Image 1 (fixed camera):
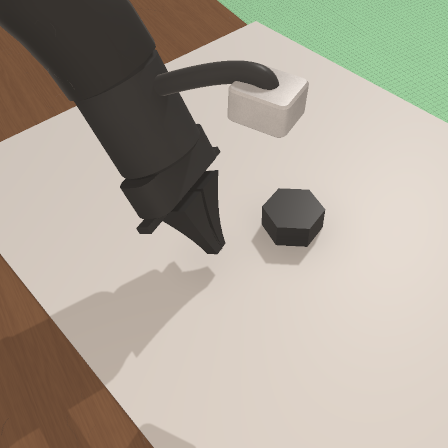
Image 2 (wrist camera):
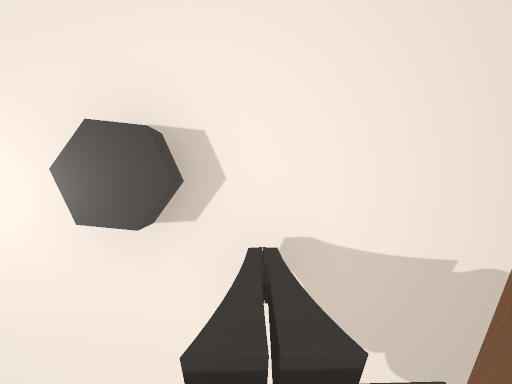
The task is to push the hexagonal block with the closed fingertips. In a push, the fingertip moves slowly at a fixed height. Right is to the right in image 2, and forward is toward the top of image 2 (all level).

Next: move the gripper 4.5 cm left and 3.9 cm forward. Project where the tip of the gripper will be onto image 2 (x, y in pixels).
(164, 171)

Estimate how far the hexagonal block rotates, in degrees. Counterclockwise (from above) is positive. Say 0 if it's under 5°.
16

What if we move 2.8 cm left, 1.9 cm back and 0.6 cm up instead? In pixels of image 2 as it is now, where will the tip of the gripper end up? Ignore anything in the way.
(201, 301)
